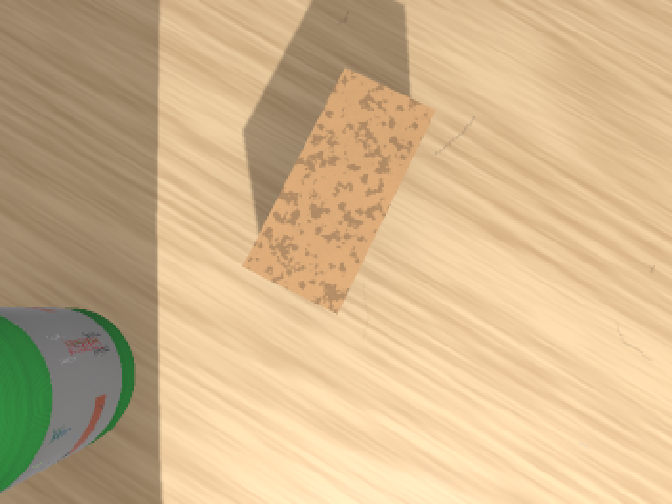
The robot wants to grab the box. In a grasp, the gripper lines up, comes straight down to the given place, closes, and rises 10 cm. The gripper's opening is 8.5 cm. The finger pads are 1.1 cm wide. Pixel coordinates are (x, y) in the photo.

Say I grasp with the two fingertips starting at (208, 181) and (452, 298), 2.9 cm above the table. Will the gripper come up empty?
No
